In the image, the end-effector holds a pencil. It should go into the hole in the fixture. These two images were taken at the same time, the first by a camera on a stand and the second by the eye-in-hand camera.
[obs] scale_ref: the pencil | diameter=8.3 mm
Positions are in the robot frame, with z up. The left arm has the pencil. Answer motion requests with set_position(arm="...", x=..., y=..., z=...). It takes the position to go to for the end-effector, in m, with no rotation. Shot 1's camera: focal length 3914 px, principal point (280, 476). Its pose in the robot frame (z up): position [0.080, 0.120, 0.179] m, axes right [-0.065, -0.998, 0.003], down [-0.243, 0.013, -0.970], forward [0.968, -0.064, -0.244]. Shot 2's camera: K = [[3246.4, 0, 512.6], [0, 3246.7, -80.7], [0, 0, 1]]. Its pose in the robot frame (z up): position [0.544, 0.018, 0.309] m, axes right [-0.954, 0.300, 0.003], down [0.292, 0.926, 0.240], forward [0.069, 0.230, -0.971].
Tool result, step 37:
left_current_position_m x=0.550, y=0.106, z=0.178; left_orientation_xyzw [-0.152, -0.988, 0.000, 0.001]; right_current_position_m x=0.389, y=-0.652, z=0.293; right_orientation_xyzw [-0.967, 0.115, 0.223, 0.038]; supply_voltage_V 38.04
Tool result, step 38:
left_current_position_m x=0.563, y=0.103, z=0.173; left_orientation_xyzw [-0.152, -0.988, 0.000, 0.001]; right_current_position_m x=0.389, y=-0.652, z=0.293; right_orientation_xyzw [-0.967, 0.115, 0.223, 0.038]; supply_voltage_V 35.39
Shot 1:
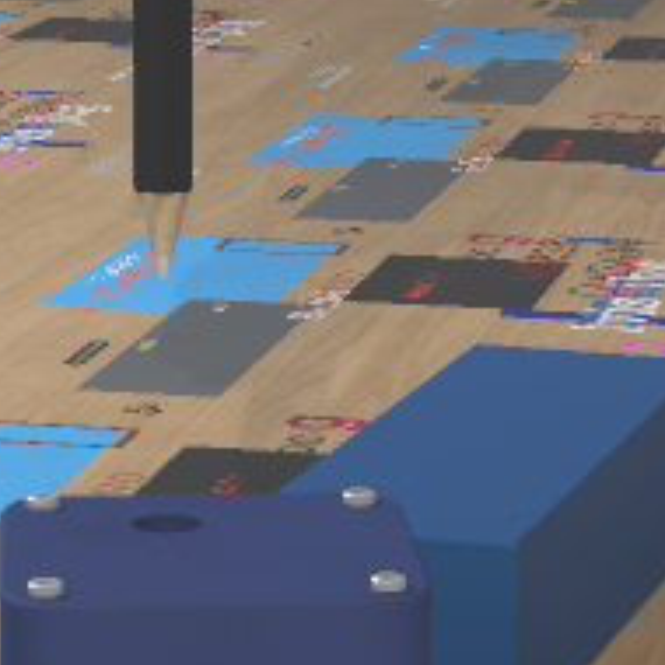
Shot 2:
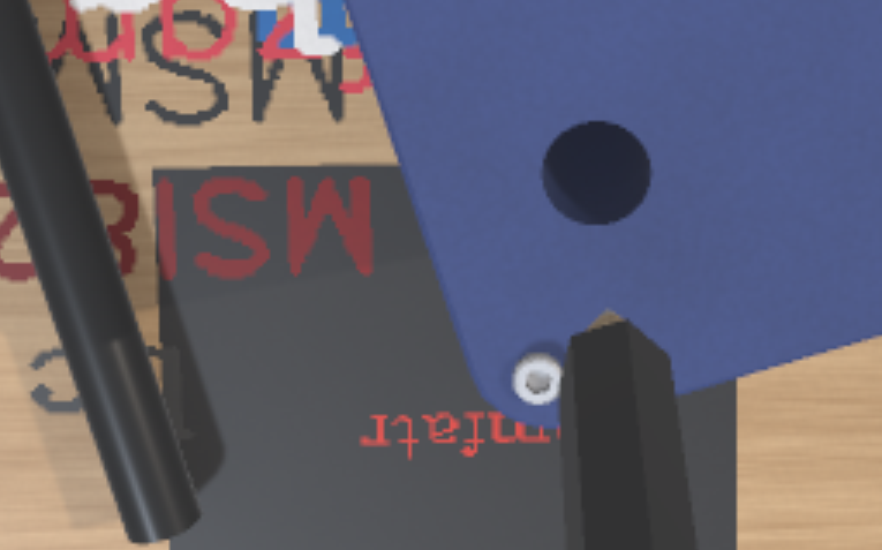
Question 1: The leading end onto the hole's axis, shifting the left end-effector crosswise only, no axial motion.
set_position(arm="left", x=0.563, y=0.103, z=0.173)
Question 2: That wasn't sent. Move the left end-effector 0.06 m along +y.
set_position(arm="left", x=0.563, y=0.163, z=0.173)
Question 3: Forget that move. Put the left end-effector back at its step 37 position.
set_position(arm="left", x=0.550, y=0.106, z=0.178)
